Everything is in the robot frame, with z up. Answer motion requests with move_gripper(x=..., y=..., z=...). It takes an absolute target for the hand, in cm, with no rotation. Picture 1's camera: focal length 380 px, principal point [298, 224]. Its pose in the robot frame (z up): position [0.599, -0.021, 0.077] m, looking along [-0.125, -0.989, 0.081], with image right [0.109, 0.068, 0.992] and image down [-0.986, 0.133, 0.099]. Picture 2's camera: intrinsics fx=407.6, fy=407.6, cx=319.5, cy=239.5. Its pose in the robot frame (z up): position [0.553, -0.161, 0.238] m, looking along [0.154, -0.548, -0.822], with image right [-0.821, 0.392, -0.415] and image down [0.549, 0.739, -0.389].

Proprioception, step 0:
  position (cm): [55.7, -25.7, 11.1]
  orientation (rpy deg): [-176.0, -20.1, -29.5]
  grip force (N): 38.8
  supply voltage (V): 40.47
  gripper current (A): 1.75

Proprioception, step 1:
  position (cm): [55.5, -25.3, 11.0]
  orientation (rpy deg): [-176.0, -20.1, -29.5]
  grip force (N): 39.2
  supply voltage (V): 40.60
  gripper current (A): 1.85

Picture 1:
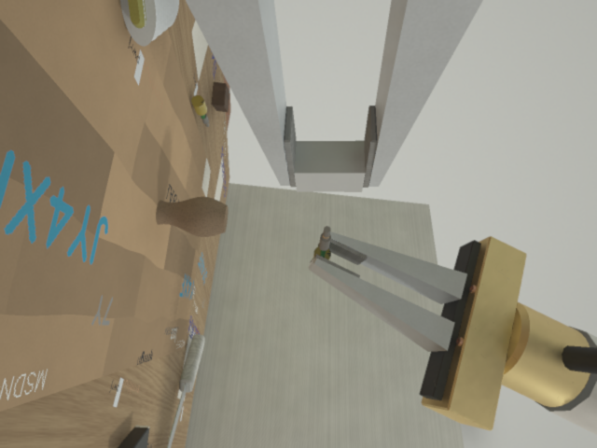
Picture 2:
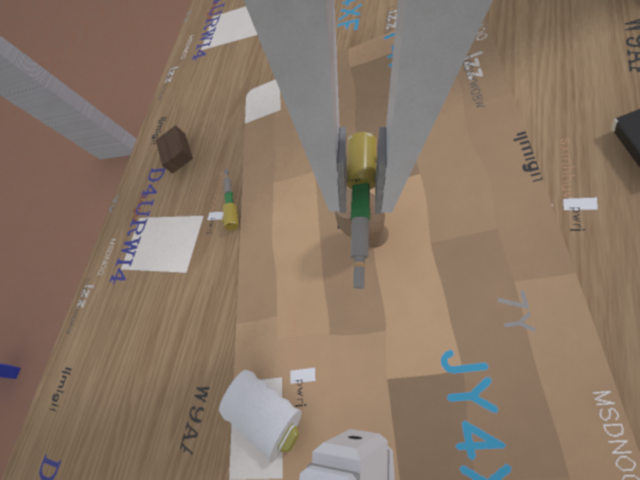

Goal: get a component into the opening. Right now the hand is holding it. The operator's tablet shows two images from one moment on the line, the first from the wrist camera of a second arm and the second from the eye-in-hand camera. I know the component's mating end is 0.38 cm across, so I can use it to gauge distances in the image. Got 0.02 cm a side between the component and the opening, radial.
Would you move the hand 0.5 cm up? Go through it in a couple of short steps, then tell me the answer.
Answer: Now at [55.5, -25.3, 11.0]
Move by [0.0, 0.0, 0.5]
x: 55.5 + 0.0 = 55.5
y: -25.3 + 0.0 = -25.3
z: 11.0 + 0.5 = 11.5
Answer: move_gripper(x=55.5, y=-25.3, z=11.5)
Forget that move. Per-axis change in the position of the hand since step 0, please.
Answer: [-0.2, 0.4, -0.1]
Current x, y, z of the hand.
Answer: [55.5, -25.3, 11.0]
